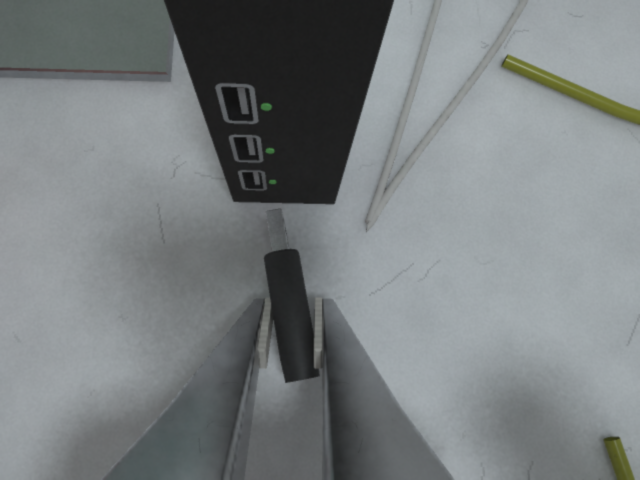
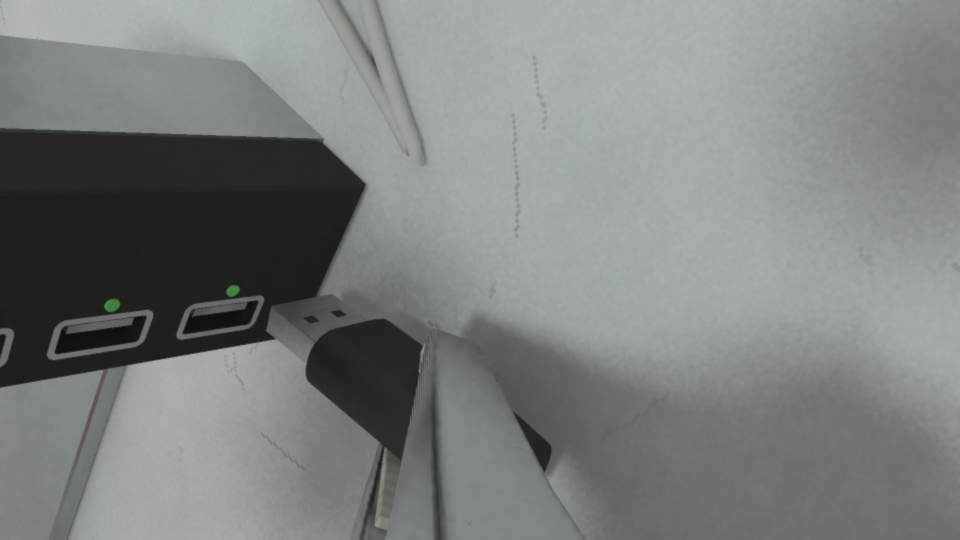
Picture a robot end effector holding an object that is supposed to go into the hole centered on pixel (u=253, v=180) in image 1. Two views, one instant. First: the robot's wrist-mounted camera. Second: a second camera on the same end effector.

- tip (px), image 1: [275, 215]
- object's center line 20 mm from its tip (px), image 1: [286, 284]
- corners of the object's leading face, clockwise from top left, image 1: [265, 210], [281, 207], [284, 220], [269, 223]
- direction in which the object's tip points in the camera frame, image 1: [-0.18, -0.95, 0.24]
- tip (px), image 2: [299, 311]
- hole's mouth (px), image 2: [221, 316]
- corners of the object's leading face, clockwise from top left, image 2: [270, 305], [332, 292], [327, 317], [265, 331]
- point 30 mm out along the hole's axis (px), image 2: [332, 450]
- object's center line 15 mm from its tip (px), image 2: [361, 360]
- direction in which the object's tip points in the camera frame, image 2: [-0.71, -0.45, 0.55]
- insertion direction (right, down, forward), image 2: [-0.65, -0.60, 0.46]
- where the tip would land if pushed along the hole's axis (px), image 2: [273, 281]
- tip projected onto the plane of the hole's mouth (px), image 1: [275, 190]

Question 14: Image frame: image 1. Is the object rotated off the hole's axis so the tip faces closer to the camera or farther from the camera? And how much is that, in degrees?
1° farther

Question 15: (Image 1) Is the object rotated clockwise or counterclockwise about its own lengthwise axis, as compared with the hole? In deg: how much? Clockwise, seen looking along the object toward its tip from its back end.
4° counterclockwise

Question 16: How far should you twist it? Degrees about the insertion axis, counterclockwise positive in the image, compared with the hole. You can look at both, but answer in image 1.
-4

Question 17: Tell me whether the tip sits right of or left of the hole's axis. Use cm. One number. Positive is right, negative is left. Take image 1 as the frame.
0.64

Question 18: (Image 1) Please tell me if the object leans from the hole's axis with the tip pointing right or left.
left

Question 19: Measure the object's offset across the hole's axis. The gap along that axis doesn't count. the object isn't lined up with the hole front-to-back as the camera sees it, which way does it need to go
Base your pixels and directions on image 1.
forward, toward the camera

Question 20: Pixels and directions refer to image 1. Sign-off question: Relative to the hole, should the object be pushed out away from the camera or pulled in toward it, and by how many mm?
In toward the camera, 7.2 mm

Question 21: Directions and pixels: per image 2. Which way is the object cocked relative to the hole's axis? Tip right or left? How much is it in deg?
7° left
